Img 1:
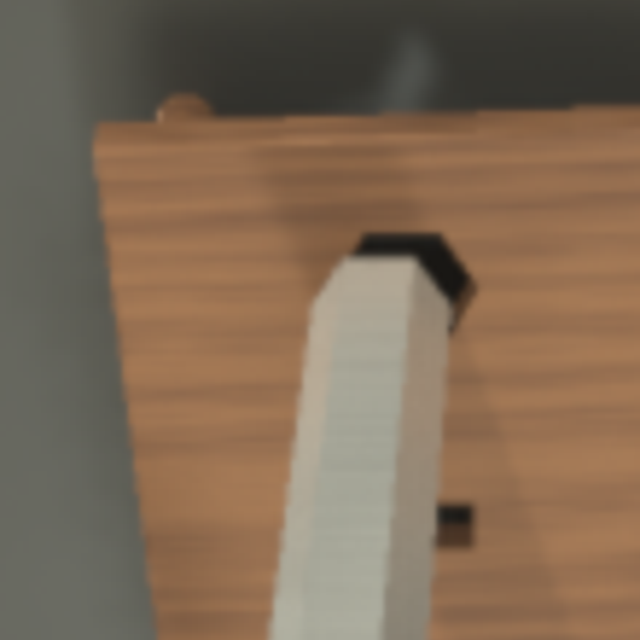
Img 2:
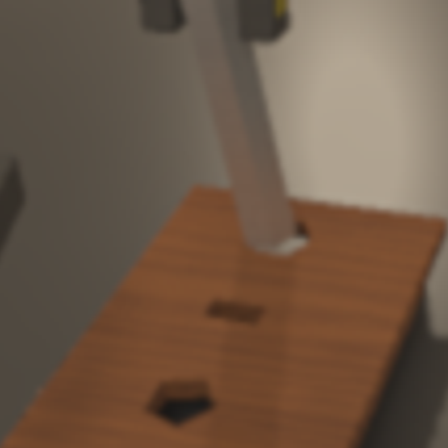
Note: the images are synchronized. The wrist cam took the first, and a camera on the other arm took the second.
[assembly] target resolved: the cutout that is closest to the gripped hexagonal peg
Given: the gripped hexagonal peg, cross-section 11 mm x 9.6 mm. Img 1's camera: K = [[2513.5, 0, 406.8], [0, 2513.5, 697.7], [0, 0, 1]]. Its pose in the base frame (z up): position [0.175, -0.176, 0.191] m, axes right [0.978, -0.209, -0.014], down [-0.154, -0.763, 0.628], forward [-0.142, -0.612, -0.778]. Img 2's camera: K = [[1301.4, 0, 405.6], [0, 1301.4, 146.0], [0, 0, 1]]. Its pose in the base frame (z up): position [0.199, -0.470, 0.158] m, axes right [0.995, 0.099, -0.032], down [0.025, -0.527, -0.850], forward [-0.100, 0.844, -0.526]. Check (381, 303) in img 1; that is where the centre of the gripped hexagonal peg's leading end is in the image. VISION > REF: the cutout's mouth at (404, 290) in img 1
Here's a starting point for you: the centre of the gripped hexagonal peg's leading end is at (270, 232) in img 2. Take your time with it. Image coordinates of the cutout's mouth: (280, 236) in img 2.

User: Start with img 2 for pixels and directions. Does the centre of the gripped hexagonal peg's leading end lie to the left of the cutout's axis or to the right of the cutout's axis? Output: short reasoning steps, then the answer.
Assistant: Tip at (270, 232), cutout at (280, 236)
Gap along the axis ≈ 0.9 mm
Pushed straight in, it lands at (270, 236)
Its miss has a component of 10.0 px left
Scale that way ≈ 5.34 px/mm
Offset = 10.0 / 5.34 = 1.9 mm
So: left

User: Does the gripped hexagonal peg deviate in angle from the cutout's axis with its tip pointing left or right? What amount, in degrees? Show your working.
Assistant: Tip at (270, 232)
30 mm back along its center line: (238, 107)
If it were straight, that would be at (255, 93)
The difference has a component of 17.6 px left
At about 5.76 px/mm, that's 17.6 / 5.76 = 3.1 mm
Its rear end leans asin(3.1 / 30) = 6° that way, so its tip points right
So: 6 degrees right

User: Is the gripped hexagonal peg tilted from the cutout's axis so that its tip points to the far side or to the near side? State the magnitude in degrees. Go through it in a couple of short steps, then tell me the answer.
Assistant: If it were straight, the gripped hexagonal peg would be seen about 55° from end-on
It's seen about 49° from end-on
Its rear end leans 55 - 49 = 6° to the near side, so its tip points to the far side
So: 6 degrees to the far side
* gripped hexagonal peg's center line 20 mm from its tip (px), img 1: (364, 472)
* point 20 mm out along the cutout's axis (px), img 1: (400, 427)
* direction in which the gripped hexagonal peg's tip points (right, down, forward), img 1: [0.06, -0.74, 0.68]
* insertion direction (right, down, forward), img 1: [0.01, -0.63, 0.78]
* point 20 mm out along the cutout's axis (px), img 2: (271, 146)
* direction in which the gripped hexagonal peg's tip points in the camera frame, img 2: [0.12, 0.77, 0.63]
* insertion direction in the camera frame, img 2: [0.03, 0.85, 0.53]
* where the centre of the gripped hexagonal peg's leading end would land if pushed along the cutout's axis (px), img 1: (381, 297)
